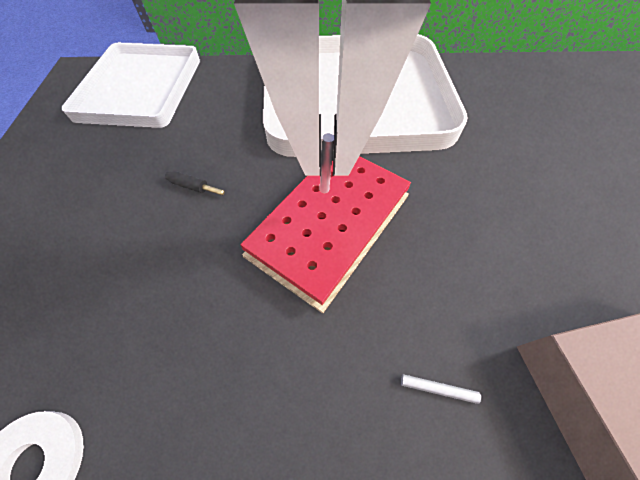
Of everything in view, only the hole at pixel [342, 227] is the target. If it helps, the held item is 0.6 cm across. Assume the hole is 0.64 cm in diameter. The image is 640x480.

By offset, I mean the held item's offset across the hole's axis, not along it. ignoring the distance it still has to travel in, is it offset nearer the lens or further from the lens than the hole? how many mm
further from the lens, 10.5 mm
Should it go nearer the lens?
Yes
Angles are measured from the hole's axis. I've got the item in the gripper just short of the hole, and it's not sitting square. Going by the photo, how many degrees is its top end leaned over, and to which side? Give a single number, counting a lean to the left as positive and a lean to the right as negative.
-2°
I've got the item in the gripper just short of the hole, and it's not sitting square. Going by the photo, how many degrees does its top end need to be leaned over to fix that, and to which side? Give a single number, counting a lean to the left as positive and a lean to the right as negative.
2°
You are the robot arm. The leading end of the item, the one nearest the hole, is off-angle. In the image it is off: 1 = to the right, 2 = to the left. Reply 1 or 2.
2
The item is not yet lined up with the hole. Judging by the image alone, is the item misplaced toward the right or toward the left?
Toward the left
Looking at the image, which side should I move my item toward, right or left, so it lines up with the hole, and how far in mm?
Right, 13.1 mm
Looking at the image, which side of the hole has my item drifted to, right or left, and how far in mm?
Left, 13.1 mm
